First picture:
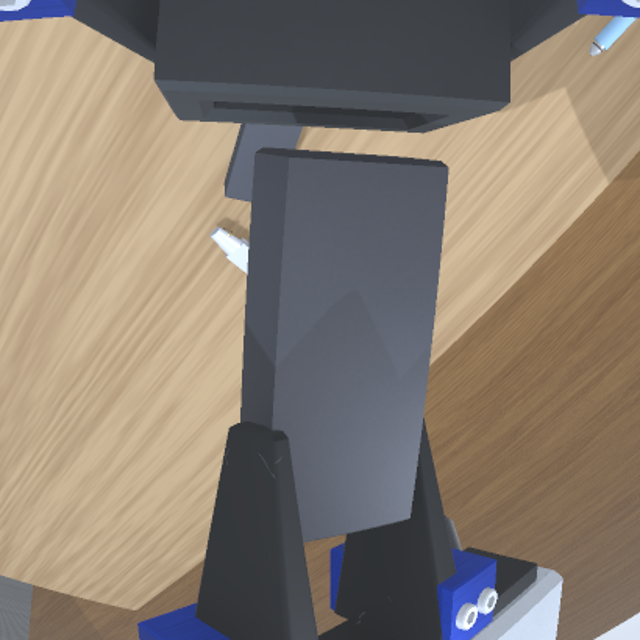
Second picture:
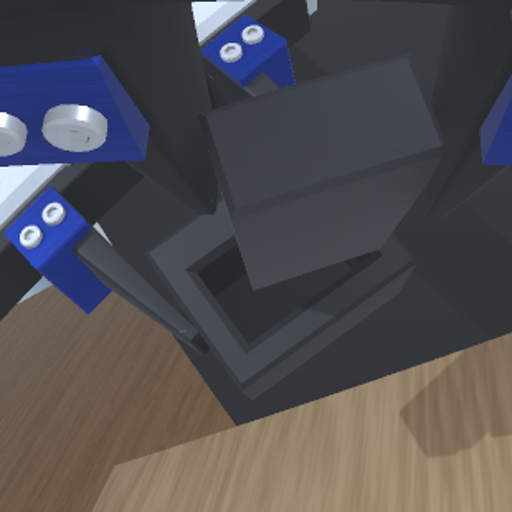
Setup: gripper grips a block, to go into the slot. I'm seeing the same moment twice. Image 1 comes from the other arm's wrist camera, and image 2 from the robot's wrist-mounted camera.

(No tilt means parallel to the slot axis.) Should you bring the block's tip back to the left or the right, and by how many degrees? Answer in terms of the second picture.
The right, 2°
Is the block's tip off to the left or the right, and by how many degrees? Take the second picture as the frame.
The left, 2°
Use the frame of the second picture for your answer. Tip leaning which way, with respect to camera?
Away from the camera.
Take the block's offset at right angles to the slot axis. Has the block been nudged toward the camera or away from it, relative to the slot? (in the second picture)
Away from it
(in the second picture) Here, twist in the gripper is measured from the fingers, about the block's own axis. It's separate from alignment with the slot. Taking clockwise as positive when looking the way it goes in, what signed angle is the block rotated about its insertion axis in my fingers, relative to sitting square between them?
-20°
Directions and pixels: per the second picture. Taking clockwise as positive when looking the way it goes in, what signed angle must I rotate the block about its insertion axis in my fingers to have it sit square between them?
20°
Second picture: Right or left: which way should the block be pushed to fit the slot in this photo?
It should be pushed to the left.
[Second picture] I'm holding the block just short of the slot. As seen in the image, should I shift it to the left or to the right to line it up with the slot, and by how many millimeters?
To the left, 5.1 mm
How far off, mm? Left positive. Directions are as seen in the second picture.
-5.1 mm
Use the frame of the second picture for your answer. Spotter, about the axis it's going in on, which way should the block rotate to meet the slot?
Counterclockwise
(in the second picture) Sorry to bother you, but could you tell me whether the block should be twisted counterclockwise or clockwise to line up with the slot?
Counterclockwise
